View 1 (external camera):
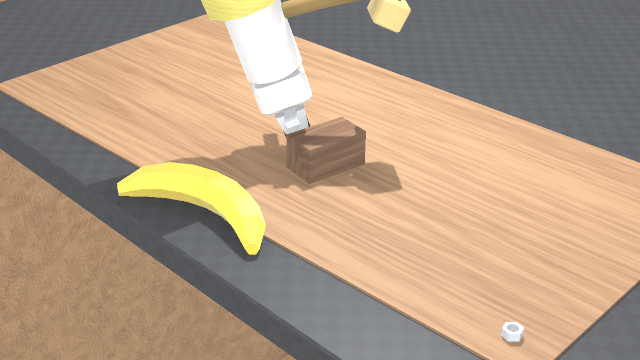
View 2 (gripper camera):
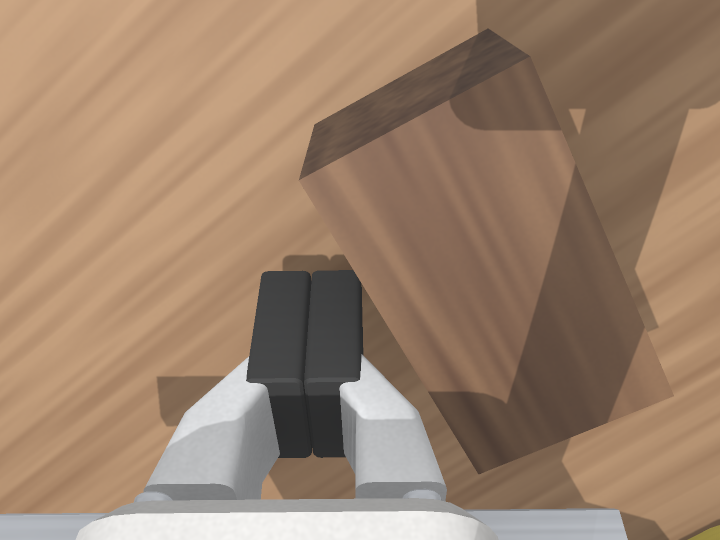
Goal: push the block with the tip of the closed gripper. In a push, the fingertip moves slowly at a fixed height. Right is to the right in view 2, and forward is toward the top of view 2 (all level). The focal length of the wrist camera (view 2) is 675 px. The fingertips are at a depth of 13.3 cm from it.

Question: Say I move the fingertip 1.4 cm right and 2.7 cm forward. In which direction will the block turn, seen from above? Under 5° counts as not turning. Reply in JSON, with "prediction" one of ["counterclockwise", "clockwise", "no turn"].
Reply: {"prediction": "clockwise"}

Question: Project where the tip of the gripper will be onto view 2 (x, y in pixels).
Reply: (386, 179)

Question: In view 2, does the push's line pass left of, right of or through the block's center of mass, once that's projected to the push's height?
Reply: Left of it
